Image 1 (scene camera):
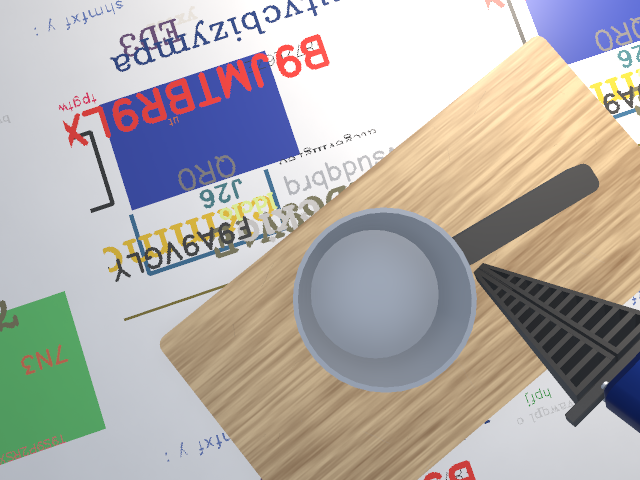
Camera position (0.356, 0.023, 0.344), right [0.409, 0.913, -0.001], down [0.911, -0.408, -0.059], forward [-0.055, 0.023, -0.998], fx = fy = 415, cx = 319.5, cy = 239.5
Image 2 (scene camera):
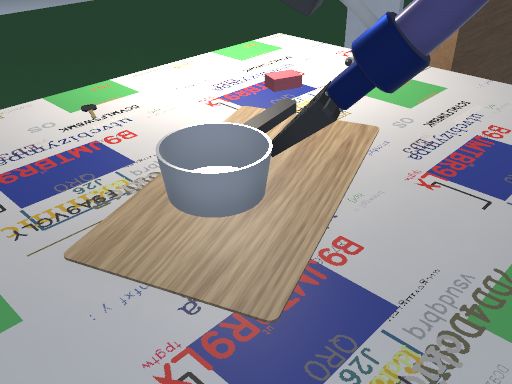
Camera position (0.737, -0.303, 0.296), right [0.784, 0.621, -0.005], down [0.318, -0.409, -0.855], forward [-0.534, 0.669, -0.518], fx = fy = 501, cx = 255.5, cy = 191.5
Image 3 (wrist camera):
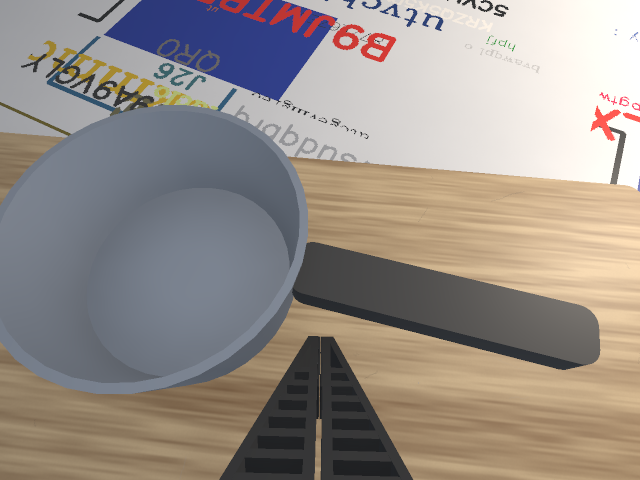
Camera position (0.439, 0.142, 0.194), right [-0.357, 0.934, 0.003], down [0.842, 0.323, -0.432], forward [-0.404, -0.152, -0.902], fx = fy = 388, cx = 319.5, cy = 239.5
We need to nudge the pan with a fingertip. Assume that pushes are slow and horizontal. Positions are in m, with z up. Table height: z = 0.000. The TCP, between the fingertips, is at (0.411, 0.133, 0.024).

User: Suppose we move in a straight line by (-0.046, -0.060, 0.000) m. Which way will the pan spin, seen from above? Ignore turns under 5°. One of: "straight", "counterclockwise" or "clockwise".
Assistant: counterclockwise

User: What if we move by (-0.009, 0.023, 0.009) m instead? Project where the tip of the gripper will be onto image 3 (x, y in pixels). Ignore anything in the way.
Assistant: (382, 347)

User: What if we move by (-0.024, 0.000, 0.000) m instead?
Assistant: (339, 299)

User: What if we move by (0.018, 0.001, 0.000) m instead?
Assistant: (307, 394)

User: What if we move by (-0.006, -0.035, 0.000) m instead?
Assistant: (251, 308)
